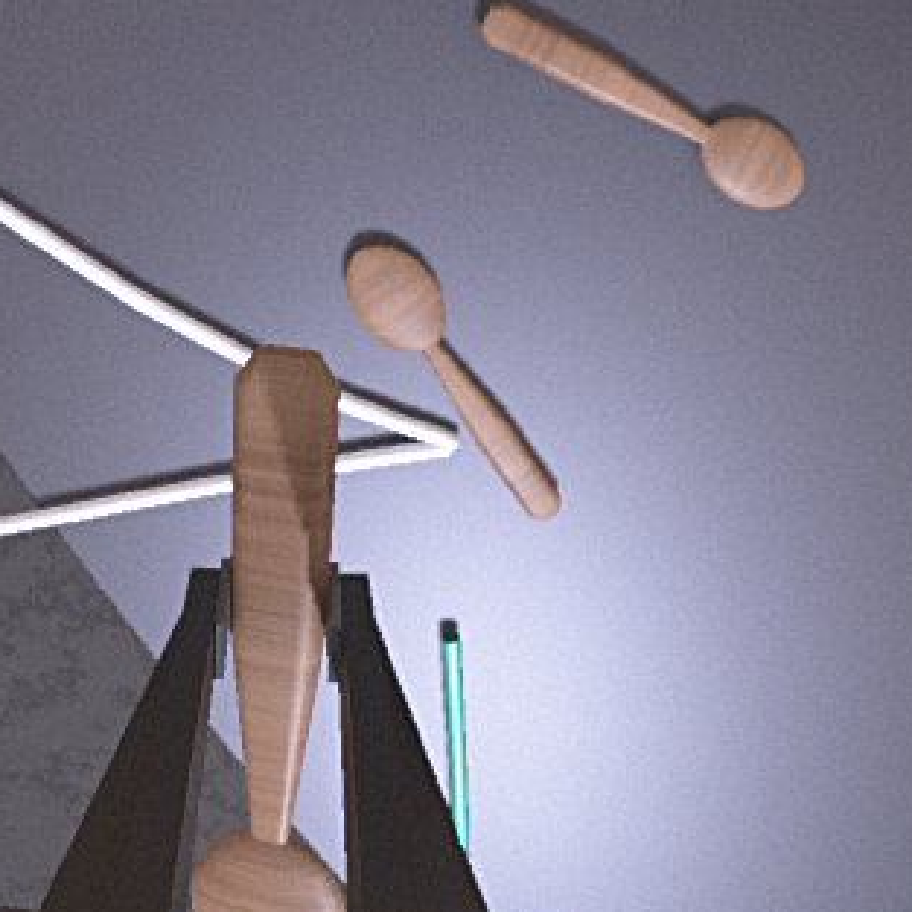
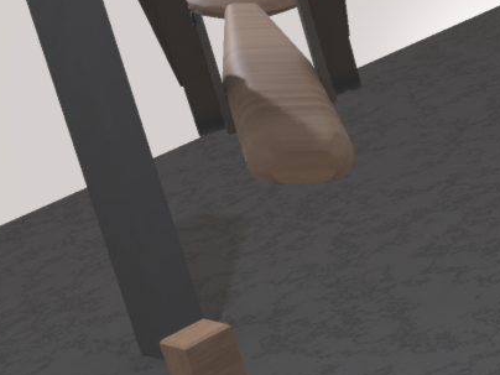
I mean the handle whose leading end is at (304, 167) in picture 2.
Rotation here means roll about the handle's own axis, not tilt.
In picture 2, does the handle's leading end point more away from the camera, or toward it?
Toward
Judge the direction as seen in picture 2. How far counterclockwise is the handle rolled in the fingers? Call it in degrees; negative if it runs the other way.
-15.8
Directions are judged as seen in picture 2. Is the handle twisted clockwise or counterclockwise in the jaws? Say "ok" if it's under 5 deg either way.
Clockwise
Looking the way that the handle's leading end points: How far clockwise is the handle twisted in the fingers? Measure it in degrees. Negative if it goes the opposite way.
-15.8
